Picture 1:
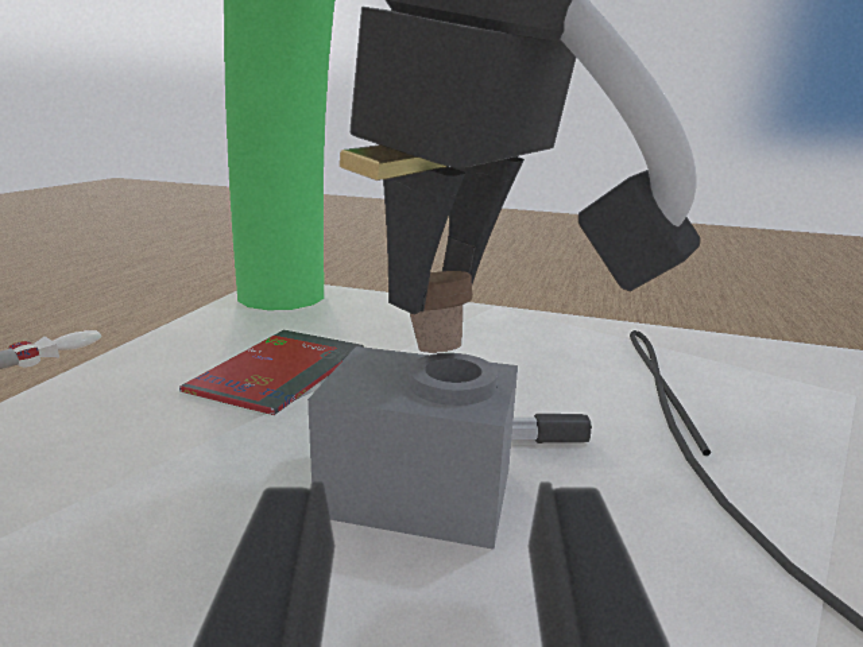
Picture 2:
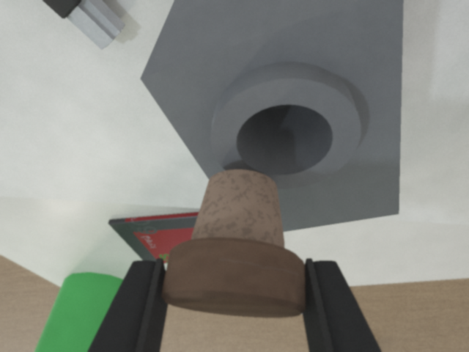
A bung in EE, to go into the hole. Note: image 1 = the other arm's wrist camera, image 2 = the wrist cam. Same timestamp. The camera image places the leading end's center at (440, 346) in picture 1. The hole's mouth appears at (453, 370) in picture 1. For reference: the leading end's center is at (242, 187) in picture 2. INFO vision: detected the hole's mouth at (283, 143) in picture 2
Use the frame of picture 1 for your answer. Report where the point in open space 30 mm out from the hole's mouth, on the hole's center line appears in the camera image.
(456, 303)
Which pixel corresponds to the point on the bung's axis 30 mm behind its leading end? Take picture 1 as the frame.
(433, 280)
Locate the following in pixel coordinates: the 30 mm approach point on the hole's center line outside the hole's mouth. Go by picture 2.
(293, 251)
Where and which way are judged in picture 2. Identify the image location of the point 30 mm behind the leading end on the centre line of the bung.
(233, 300)
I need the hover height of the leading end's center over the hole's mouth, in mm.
3.8 mm
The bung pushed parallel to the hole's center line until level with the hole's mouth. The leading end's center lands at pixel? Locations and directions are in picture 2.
(242, 177)
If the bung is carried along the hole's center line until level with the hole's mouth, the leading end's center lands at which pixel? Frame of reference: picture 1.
(439, 354)
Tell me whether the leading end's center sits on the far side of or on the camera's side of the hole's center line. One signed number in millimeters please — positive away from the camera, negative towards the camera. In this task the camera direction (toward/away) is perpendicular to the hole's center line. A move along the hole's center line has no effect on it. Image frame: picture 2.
12.7
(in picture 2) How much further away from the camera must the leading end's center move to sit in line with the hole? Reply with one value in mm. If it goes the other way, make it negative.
-12.7
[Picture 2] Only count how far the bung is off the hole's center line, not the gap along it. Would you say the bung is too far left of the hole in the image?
Yes
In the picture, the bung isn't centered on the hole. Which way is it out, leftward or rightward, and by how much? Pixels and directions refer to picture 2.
Leftward, 11.3 mm
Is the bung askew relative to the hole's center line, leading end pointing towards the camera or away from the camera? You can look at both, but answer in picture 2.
towards
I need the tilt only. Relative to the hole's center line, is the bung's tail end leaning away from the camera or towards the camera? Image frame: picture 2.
away
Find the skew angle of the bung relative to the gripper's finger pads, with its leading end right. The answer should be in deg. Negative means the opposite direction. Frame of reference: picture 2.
5
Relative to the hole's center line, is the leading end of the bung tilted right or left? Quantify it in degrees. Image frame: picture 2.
right, 3°
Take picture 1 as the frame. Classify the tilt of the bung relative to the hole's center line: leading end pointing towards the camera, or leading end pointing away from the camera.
towards
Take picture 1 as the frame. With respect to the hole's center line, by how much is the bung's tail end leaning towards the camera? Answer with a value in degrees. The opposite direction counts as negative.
-8
